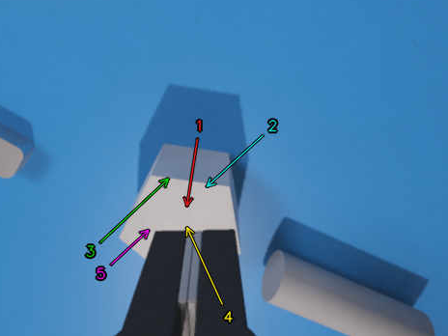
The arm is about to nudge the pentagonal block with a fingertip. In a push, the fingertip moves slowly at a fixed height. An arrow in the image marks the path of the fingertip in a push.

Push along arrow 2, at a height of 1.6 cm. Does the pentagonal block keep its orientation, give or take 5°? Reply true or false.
true
